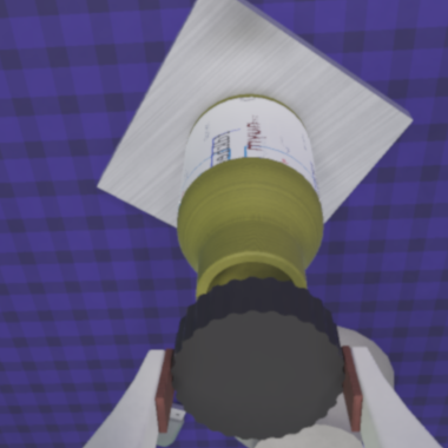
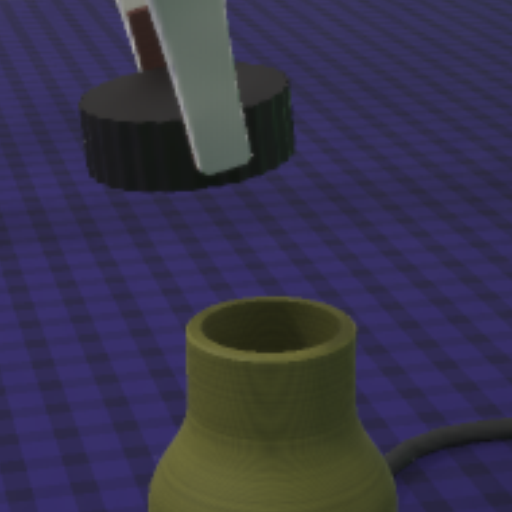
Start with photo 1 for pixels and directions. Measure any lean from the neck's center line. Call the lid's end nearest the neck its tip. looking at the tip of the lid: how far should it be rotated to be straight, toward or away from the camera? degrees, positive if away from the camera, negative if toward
-5°

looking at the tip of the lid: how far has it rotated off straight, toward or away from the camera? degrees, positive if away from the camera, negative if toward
+5°

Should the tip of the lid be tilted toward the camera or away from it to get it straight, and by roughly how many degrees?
Toward the camera, 5°

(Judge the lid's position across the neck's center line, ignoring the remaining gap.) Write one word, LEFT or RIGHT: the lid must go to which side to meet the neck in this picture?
LEFT

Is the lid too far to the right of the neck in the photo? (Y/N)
Y

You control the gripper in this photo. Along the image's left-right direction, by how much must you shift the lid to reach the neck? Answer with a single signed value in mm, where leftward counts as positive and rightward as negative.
+1.1 mm

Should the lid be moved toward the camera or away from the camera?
away from the camera

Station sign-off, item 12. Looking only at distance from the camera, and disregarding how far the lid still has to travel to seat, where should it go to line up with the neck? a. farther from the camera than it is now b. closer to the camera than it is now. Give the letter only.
a

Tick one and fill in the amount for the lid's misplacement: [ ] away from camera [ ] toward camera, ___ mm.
Toward camera, 15.4 mm
